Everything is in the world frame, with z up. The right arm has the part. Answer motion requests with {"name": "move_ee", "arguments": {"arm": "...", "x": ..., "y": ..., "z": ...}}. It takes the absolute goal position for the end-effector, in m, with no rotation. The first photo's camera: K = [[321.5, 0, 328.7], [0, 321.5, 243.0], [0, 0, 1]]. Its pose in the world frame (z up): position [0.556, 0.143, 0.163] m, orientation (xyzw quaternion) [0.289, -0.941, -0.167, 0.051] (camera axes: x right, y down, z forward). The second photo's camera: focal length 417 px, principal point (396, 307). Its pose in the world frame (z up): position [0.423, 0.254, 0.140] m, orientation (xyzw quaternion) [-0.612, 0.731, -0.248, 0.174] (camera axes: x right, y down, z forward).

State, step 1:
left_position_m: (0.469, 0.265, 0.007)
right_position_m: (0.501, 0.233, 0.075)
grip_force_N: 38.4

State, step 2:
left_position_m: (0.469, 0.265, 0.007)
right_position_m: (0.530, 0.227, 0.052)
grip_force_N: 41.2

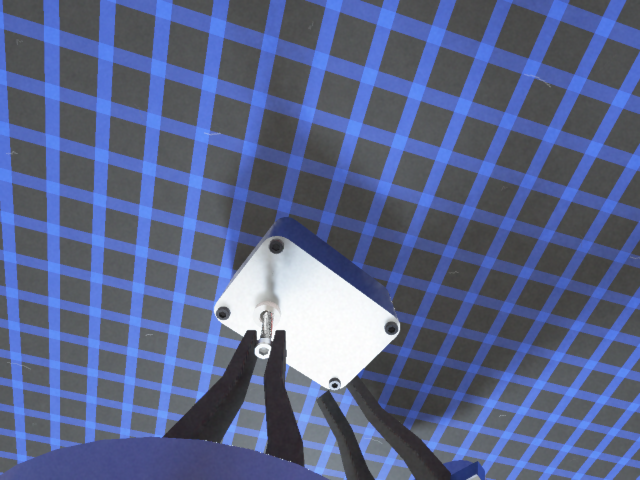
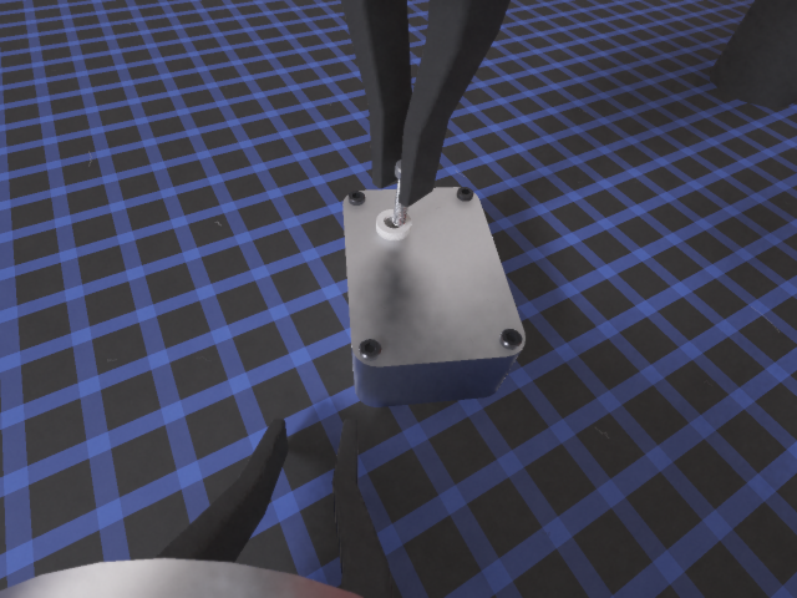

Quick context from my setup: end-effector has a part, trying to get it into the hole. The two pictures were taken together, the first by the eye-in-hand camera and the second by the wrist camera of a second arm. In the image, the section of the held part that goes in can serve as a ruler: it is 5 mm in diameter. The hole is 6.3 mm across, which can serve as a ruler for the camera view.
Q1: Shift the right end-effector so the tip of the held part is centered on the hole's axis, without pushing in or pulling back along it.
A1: {"name": "move_ee", "arguments": {"arm": "right", "x": 0.531, "y": 0.229, "z": 0.052}}
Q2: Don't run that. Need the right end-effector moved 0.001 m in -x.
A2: {"name": "move_ee", "arguments": {"arm": "right", "x": 0.529, "y": 0.227, "z": 0.052}}
